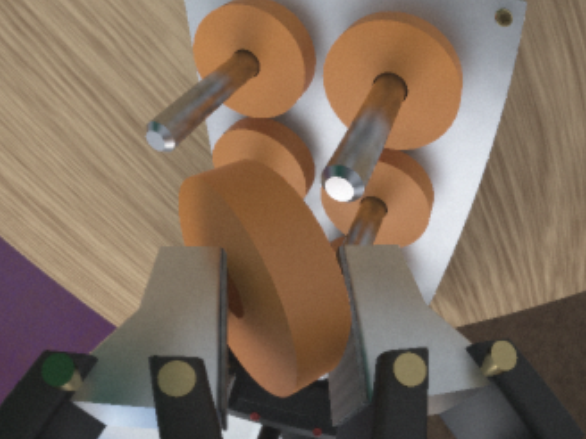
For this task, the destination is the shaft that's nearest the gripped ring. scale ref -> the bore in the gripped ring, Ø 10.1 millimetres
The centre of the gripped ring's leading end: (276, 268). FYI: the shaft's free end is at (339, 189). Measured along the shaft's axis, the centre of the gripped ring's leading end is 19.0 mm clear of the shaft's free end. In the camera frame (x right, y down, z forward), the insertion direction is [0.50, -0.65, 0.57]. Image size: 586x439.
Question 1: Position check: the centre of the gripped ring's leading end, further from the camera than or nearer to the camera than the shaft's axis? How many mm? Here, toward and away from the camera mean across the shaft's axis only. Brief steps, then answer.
Leading end at (276, 268), shaft at (339, 189)
Gap along the axis ≈ 19.0 mm
Pushed straight on, it lands at (317, 199)
Its miss has a component of 19.9 px further from the camera
Scale that way ≈ 3.59 px/mm
Offset = 19.9 / 3.59 = 5.5 mm
Answer: further, 5.5 mm
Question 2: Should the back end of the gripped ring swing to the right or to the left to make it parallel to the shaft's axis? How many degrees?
right, 31°
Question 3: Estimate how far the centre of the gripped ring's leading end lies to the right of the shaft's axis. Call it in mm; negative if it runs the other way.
-2.6
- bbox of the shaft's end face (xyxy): [325, 177, 353, 200]
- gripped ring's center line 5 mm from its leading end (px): (252, 280)
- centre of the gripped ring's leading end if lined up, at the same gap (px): (299, 260)
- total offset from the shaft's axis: 6.2 mm
